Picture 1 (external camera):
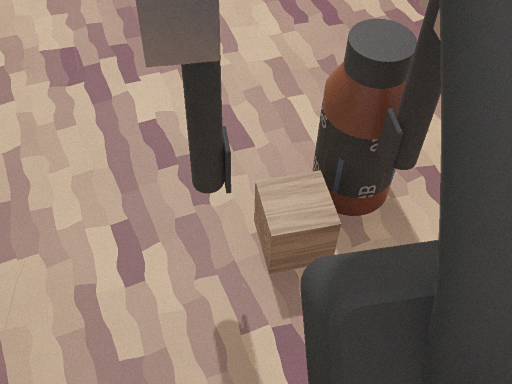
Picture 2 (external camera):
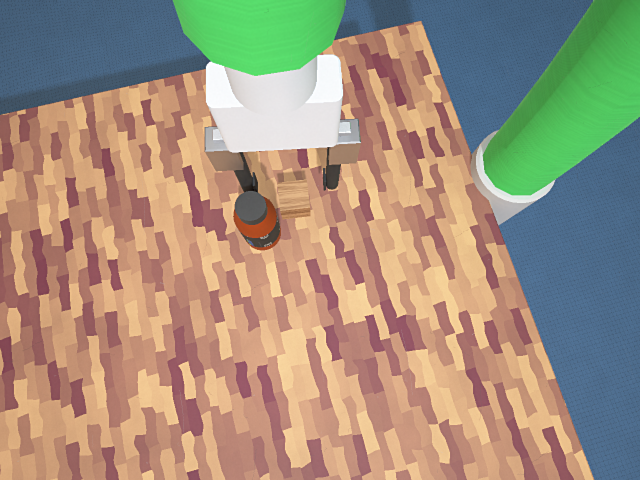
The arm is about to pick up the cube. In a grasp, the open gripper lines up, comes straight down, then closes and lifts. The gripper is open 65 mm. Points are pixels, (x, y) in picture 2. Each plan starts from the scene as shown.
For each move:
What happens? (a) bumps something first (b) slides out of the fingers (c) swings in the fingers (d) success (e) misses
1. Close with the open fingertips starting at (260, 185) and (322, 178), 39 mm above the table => e
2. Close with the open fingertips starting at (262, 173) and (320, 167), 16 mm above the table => e
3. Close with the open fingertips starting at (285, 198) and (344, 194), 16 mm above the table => a
